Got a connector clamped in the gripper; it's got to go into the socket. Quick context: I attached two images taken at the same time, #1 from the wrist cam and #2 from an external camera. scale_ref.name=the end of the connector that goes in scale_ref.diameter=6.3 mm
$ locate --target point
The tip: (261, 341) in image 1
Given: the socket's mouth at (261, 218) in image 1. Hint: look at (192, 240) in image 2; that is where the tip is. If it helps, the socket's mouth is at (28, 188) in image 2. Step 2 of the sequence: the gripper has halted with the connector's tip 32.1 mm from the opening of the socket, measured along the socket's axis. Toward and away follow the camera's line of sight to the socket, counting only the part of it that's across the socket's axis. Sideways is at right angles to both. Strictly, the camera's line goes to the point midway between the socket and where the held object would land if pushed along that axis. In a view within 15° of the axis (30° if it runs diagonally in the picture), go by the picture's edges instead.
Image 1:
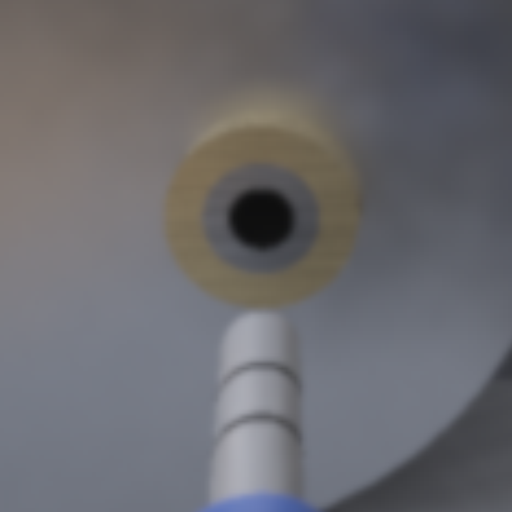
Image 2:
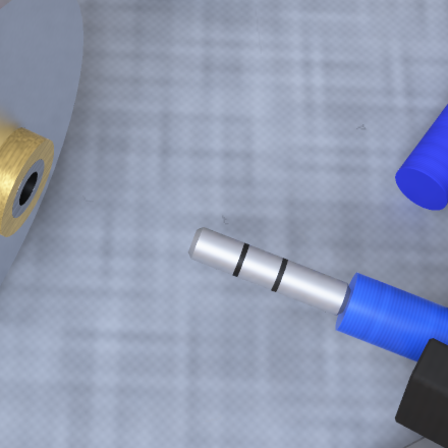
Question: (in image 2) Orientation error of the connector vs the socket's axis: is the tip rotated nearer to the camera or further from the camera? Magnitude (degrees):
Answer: 8° nearer
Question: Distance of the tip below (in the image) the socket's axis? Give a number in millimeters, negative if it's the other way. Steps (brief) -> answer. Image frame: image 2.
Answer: Tip at (192, 240), socket at (28, 188)
Gap along the axis ≈ 32.1 mm
Pushed straight in, it lands at (40, 169)
Its miss has a component of 22.1 px toward the top of the picture
Scale that way ≈ 5.31 px/mm
Offset = 22.1 / 5.31 = 4.2 mm
Answer: -4.2
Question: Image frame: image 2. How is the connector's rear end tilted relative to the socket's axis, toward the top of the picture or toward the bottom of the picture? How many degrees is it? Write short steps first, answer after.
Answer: Tip at (192, 240)
30 mm back along its center line: (346, 301)
If it were straight, that would be at (343, 311)
The difference has a component of 11.1 px toward the top of the picture
At about 5.56 px/mm, that's 11.1 / 5.56 = 2.0 mm
Its rear end leans asin(2.0 / 30) = 4° that way, so its tip points toward the bottom of the picture
Answer: 4° up
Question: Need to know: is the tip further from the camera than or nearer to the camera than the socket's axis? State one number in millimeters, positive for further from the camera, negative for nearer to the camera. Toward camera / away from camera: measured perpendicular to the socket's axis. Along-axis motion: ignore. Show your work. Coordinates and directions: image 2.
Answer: Image 2: tip at (192, 240), socket at (28, 188)
Image 1: tip at (261, 341), socket at (261, 218)
Let g be the gap along the axis, d the offset away from image 2's camera, and s the offset downward in image 2
s ≈ -4.2 mm
In image 2 it looks 31.4 mm out along the axis: 0.96 g + 0.27 d = 31.4
In image 1 it looks 4.1 mm across the axis (right is positive): 0.78 d - 0.62 s = 4.1
Solving: g = 32.2 mm, d = 1.9 mm
Answer: 1.9
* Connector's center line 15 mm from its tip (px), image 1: (258, 440)
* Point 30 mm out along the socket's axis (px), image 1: (209, 334)
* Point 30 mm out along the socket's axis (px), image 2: (170, 256)
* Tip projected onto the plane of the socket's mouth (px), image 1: (306, 216)
